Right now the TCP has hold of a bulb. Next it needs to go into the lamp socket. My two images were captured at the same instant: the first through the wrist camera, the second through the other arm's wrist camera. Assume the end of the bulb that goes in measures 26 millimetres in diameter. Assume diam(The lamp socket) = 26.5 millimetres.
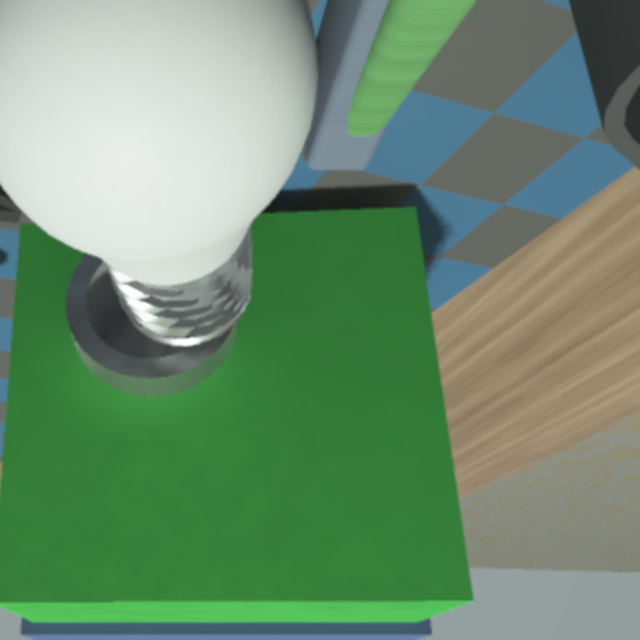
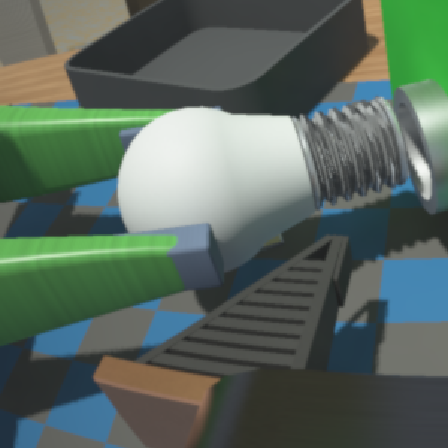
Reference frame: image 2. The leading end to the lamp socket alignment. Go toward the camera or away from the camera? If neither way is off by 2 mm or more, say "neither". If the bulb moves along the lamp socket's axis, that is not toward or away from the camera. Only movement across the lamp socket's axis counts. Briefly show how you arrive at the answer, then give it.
Image 2: leading end at (392, 140), lamp socket at (413, 151)
Image 1: leading end at (186, 288), lamp socket at (151, 298)
Let g be the gap along the axis, d the offset away from image 2's camera, and s the offset downward in image 2
s ≈ -4.3 mm
In image 2 it looks 4.8 mm out along the axis: 0.98 g + 0.2 d = 4.8
In image 1 it looks 6.9 mm across the axis (right is positive): 0.86 d - 0.5 s = 6.9
Solving: g = 3.8 mm, d = 5.5 mm
Final answer: toward
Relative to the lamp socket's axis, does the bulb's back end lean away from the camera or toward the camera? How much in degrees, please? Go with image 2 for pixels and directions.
6° toward
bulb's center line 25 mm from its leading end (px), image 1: (170, 215)
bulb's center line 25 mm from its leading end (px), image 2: (304, 164)
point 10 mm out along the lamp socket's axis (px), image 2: (377, 161)
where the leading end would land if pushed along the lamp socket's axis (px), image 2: (405, 137)
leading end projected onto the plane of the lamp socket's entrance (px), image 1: (186, 298)
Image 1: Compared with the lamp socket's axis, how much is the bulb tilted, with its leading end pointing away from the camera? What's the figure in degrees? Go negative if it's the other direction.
+3
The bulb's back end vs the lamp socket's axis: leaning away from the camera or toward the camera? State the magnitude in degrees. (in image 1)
3° toward
